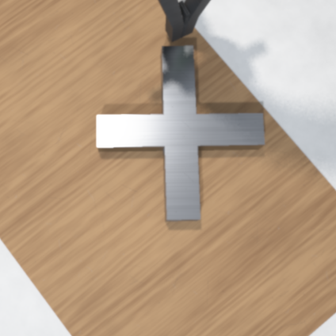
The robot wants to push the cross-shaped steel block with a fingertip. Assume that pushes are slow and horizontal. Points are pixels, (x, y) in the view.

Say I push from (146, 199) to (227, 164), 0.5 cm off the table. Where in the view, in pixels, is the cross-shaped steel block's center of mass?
(179, 132)

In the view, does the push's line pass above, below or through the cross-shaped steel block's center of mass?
Below it

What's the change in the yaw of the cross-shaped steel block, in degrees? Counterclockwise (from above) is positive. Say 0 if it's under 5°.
47
